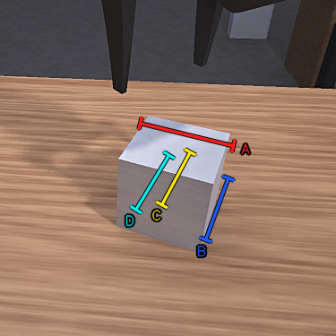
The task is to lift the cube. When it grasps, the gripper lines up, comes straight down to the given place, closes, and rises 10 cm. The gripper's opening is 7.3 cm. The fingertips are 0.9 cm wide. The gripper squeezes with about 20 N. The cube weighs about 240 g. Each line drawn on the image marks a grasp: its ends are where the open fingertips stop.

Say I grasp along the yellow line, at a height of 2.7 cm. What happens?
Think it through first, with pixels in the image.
Open fingertips: [161, 204] and [190, 152]
Way in: a finger hits the cube at [170, 168].
Answer: A finger hits the cube on the way in.
